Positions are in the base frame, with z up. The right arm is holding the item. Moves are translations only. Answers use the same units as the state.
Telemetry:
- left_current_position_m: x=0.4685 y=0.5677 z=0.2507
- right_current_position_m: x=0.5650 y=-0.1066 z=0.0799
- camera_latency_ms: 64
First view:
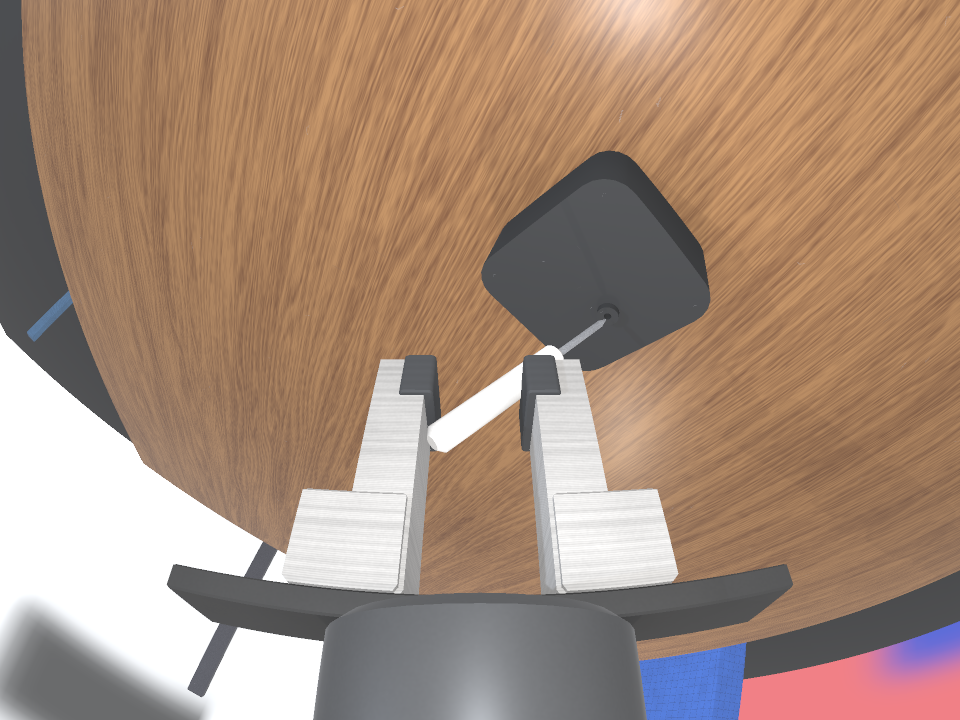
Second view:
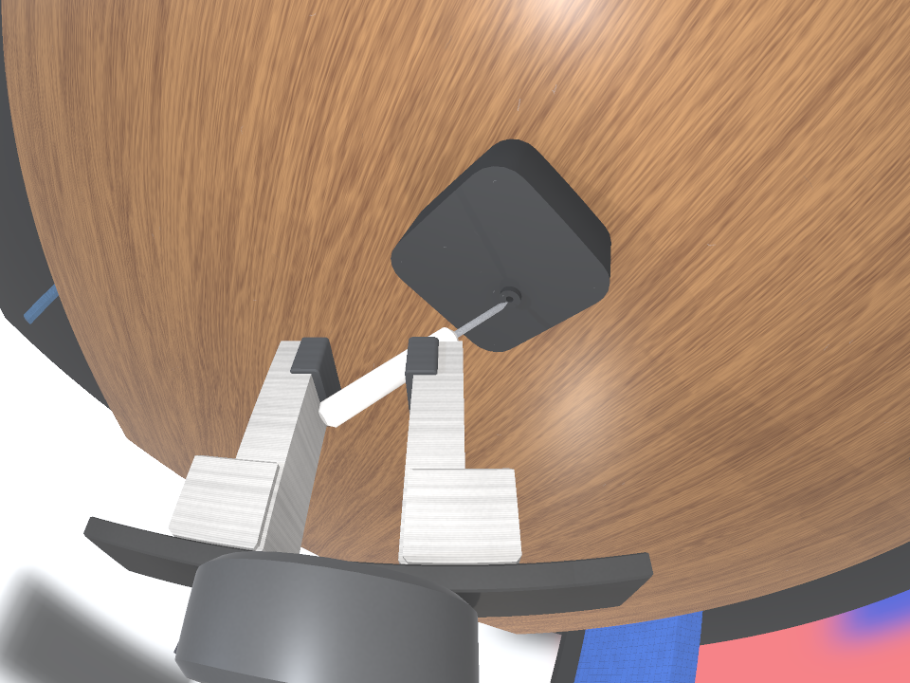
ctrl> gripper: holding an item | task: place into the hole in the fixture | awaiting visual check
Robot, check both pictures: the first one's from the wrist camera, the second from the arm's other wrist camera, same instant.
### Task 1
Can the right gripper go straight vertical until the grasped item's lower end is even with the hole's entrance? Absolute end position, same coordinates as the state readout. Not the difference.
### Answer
x=0.5650 y=-0.1066 z=0.0783
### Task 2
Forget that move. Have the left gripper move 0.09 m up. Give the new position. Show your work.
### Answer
Now at x=0.4685 y=0.5677 z=0.2507
Move by x=0.0000 y=0.0000 z=0.0900
x: 0.4685 + 0.0000 = 0.4685
y: 0.5677 + 0.0000 = 0.5677
z: 0.2507 + 0.0900 = 0.3407
Final answer: x=0.4685 y=0.5677 z=0.3407
